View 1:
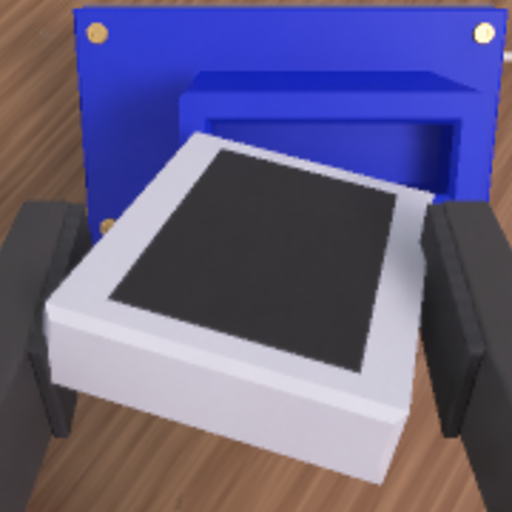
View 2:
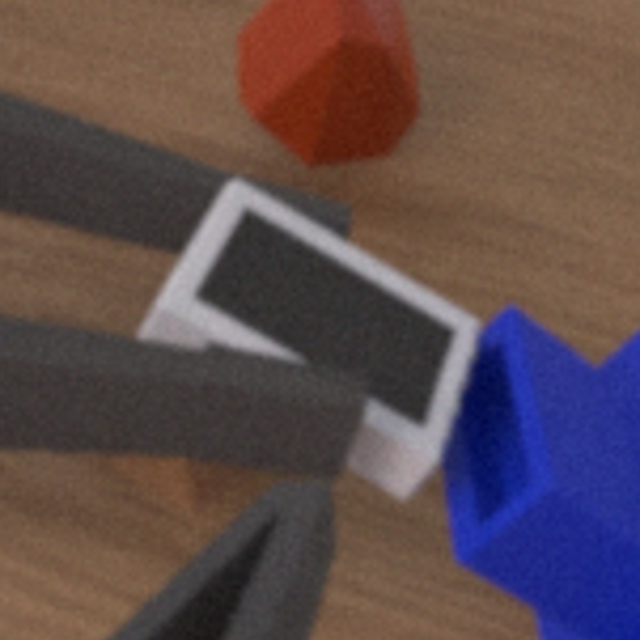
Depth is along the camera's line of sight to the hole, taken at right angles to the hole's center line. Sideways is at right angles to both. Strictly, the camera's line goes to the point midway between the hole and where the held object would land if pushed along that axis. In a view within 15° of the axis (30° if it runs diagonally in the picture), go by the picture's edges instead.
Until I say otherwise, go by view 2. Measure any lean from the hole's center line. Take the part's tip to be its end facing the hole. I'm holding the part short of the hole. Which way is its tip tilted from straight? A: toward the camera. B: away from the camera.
A

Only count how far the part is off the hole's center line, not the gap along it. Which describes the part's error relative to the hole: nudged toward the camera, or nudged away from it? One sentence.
It's nudged away from the camera.

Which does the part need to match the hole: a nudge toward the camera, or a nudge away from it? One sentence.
It needs a nudge toward the camera.

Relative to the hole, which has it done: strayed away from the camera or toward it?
away
